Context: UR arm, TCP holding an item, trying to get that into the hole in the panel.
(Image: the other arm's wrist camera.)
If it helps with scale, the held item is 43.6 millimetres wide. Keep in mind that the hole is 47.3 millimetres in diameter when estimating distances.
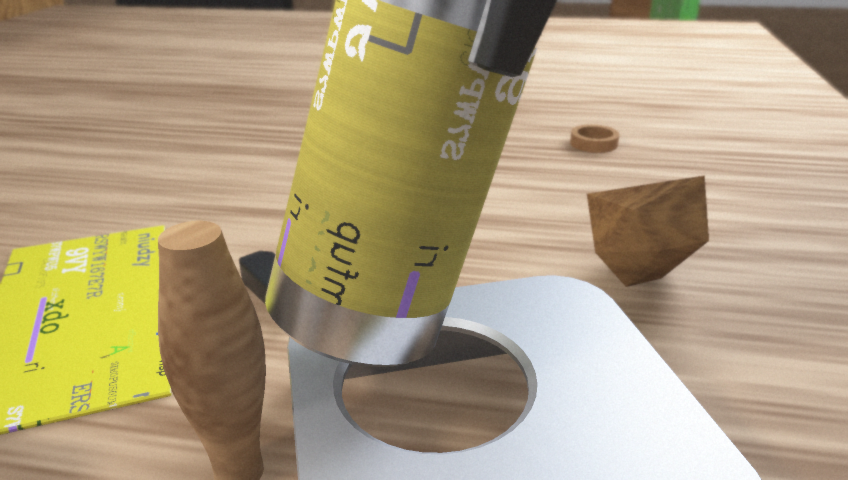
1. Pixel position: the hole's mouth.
(434, 376)

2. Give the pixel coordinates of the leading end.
(351, 321)

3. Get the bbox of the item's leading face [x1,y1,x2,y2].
[272, 283, 426, 367]

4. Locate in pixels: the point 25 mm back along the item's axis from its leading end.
(377, 230)

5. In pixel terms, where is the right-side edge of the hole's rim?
(527, 371)

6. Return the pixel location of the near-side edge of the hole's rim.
(443, 447)

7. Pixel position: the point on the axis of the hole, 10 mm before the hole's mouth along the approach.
(434, 345)

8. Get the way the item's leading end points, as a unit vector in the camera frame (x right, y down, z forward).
[-0.29, 0.90, 0.33]

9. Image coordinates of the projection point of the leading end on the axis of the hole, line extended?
(434, 333)

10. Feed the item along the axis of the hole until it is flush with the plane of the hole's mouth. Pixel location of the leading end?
(354, 363)

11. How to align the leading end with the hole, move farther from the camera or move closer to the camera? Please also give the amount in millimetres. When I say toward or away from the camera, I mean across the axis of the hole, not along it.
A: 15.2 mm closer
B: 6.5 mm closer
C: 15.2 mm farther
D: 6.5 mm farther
B

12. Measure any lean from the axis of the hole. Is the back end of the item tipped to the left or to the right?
right

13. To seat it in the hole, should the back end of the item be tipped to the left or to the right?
left

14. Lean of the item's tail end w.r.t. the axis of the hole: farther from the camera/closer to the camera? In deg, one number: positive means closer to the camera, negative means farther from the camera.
-8

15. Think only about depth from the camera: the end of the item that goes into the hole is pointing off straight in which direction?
Toward the camera
